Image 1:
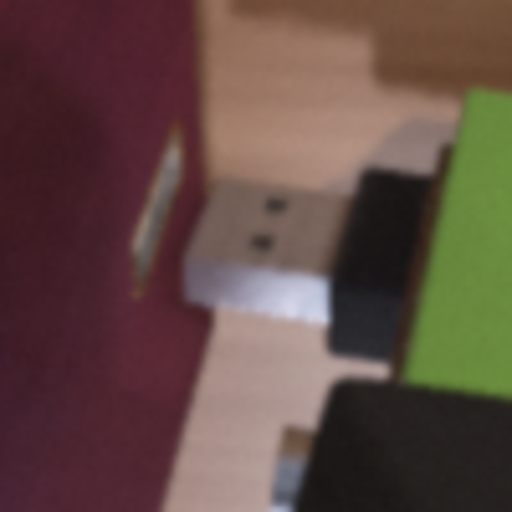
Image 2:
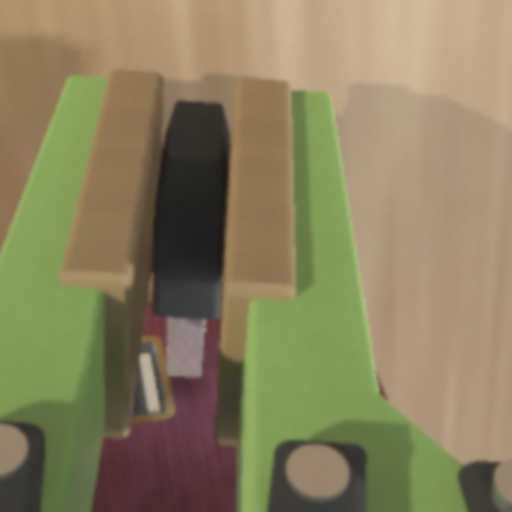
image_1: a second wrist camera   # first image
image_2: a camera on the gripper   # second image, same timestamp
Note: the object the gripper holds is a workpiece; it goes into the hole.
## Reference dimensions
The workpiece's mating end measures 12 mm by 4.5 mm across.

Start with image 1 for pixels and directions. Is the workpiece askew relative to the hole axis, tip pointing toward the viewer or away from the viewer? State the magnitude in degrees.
0°

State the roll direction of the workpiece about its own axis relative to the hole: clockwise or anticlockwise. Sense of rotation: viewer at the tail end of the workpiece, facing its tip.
clockwise

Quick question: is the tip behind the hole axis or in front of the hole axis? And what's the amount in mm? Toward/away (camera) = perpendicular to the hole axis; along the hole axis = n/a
6.6 mm behind

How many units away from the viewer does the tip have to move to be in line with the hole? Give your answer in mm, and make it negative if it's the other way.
-6.6

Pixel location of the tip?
(200, 236)

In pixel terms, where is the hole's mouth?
(158, 206)

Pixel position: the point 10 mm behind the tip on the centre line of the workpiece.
(319, 254)

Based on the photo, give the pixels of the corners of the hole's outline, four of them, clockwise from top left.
(175, 130), (179, 171), (140, 285), (135, 244)

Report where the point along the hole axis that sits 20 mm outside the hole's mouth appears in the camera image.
(409, 243)

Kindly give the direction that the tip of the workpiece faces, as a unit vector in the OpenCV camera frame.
[-0.99, -0.14, -0.05]

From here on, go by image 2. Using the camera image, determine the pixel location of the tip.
(186, 343)

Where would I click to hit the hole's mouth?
(142, 377)

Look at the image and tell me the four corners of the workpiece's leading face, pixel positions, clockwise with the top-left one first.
(172, 309), (205, 312), (200, 378), (165, 376)

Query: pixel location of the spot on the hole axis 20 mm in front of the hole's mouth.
(144, 261)

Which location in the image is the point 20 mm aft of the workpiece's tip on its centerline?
(191, 226)

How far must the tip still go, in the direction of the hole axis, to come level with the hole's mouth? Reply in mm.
2.4 mm

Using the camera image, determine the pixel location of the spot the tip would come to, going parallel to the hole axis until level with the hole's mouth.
(185, 356)

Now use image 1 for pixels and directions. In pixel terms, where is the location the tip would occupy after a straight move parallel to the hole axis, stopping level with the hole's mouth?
(172, 231)

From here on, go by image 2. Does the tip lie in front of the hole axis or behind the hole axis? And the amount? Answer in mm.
3.9 mm behind

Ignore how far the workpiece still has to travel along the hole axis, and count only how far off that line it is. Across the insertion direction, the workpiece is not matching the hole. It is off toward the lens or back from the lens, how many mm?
Back from the lens, 3.9 mm.

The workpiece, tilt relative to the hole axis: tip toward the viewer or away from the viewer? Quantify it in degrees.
0°

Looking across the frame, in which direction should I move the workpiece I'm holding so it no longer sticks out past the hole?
To the left.

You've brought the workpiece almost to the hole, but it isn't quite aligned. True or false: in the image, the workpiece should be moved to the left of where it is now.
True
